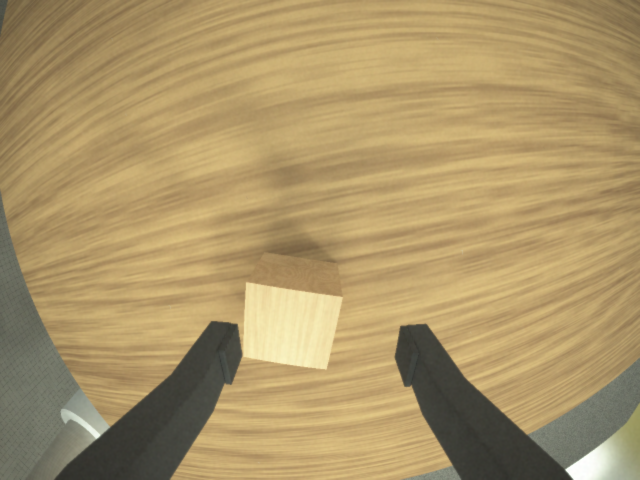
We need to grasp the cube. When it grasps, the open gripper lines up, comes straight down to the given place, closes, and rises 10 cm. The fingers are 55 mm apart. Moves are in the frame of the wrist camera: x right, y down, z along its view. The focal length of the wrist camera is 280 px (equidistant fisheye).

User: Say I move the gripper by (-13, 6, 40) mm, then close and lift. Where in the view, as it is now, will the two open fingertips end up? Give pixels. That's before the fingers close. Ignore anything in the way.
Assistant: (236, 321) and (348, 325)

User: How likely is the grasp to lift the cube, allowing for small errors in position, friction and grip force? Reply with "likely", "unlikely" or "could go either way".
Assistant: likely
